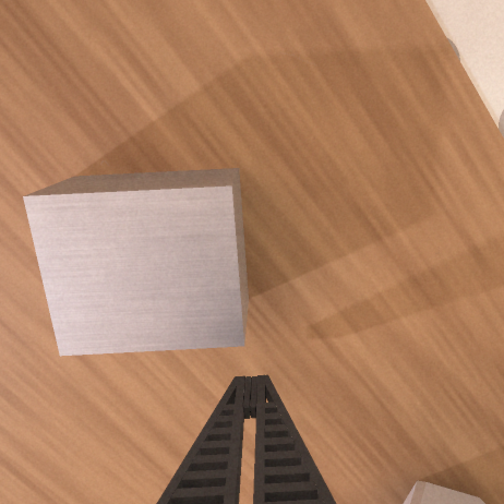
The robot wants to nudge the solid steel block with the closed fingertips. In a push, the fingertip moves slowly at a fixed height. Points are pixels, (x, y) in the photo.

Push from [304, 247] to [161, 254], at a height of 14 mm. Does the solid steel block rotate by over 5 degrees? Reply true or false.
false
